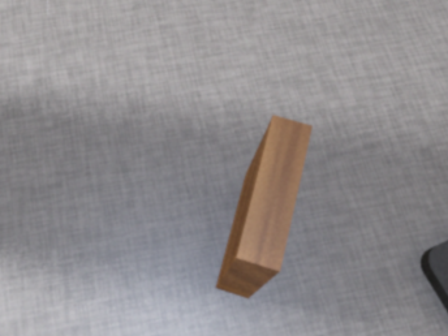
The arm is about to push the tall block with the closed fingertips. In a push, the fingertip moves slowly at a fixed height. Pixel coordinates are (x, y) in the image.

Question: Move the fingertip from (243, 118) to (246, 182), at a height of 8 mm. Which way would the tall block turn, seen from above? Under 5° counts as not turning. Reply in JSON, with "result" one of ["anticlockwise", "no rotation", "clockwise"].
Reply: {"result": "no rotation"}
